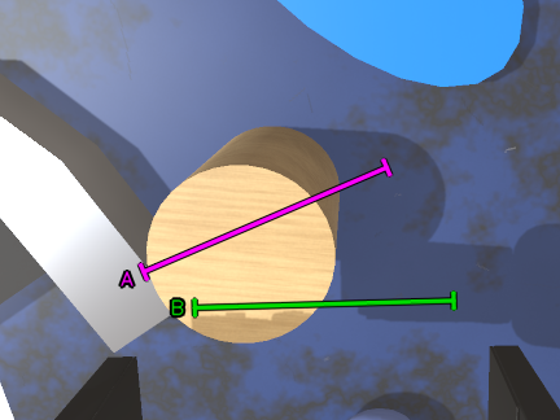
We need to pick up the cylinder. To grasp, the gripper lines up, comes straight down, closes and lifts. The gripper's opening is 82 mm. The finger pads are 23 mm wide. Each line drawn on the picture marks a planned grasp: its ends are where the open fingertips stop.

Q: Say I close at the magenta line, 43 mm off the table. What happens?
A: It's held firmly, and lifts cleanly.
